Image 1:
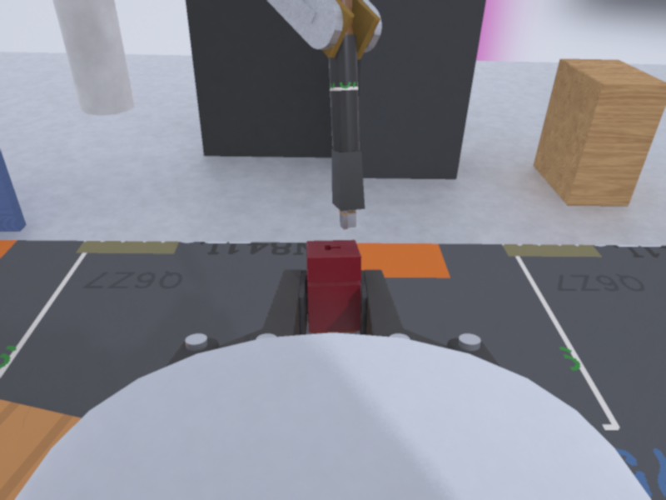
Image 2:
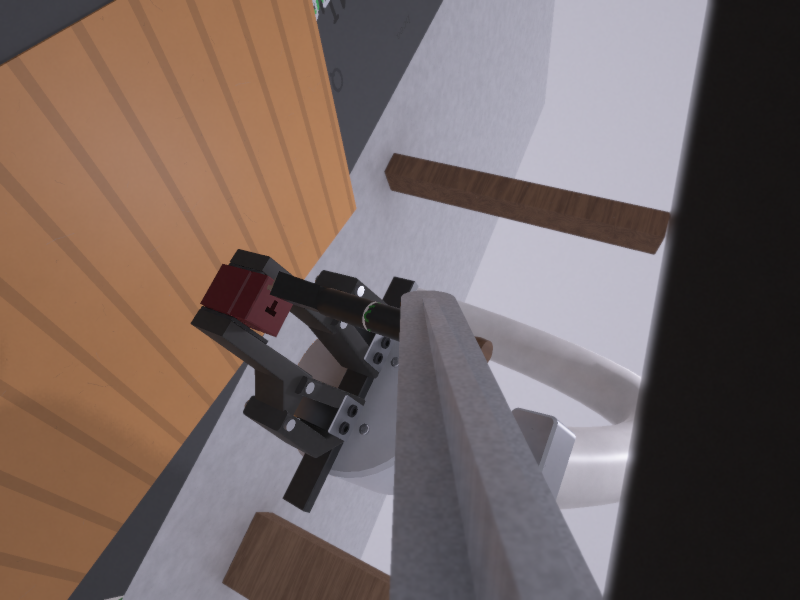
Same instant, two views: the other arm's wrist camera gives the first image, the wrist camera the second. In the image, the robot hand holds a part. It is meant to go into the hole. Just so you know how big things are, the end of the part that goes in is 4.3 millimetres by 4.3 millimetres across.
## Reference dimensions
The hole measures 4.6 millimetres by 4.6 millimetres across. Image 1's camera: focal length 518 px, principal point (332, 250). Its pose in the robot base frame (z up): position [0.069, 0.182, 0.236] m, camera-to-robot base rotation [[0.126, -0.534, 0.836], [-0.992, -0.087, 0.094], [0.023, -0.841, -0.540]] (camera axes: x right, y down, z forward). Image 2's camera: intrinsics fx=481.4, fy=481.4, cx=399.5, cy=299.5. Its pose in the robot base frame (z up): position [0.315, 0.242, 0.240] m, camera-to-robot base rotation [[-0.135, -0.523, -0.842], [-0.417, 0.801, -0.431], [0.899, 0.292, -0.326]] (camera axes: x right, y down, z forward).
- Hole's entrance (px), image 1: (332, 247)
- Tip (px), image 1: (348, 227)
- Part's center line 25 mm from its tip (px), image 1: (345, 141)
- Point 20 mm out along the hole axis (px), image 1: (332, 178)
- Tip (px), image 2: (274, 284)
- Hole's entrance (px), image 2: (272, 307)
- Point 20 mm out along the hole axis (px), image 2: (319, 322)
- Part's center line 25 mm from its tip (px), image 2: (334, 303)
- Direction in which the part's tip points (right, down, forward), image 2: [-0.79, -0.23, 0.57]
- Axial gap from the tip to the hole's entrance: 3.9 mm
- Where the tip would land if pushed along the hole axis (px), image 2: (265, 282)
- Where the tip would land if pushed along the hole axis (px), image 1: (348, 239)
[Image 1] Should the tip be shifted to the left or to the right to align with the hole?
Left
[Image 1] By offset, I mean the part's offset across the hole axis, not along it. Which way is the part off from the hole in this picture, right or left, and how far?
Right, 4.7 mm
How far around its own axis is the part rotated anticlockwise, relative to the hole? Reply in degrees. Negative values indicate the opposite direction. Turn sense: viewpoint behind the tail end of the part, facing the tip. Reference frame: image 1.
9
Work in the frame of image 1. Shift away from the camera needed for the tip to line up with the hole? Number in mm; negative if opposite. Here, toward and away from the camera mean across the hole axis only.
-7.6
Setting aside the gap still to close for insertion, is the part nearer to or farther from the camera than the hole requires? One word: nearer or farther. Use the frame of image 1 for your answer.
farther
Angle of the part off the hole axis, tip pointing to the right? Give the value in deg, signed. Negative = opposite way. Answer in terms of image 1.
2
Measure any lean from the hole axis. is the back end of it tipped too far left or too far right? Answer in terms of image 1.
left
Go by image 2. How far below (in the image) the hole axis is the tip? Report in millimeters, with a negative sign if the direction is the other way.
-6.8
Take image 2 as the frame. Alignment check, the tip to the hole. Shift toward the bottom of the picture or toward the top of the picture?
Down
